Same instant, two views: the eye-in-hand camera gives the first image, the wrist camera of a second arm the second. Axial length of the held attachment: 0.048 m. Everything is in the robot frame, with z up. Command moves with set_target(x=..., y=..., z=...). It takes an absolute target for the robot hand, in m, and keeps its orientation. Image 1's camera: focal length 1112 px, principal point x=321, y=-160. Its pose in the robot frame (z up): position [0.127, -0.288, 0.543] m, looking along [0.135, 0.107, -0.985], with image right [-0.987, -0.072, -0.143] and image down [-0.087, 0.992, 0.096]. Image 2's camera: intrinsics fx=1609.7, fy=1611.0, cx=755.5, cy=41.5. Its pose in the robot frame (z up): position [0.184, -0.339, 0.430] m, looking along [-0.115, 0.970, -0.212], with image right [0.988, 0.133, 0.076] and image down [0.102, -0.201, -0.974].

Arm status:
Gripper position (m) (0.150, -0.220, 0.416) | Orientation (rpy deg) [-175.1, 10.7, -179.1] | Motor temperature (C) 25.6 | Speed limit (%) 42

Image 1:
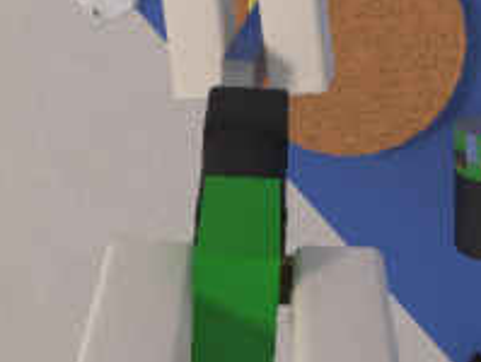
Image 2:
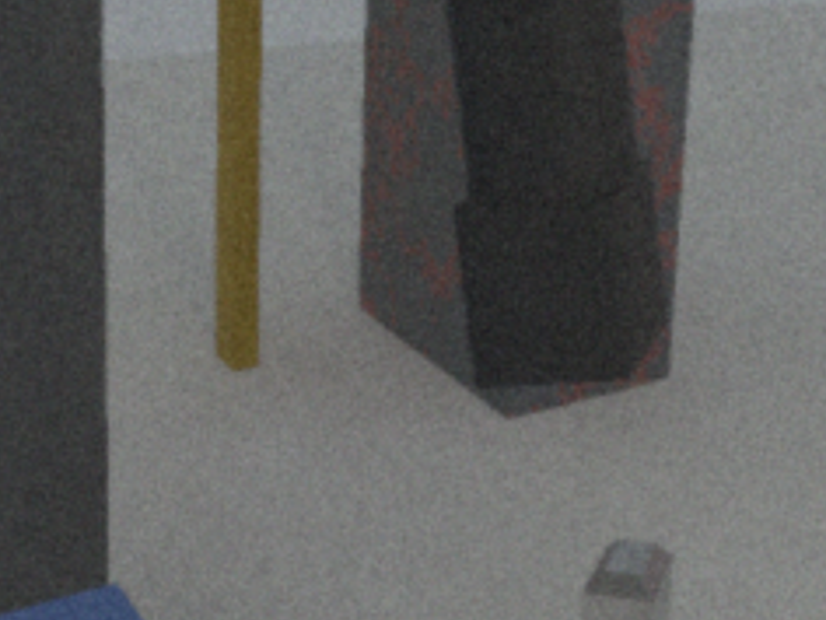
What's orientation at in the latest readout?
[-175.1, 10.7, -179.1]
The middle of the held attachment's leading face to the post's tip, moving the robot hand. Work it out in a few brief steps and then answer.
Now at (0.150, -0.220, 0.416)
Move by (0.006, -0.001, -0.016)
x: 0.150 + 0.006 = 0.156
y: -0.220 - 0.001 = -0.221
z: 0.416 - 0.016 = 0.400
Answer: set_target(x=0.156, y=-0.221, z=0.400)
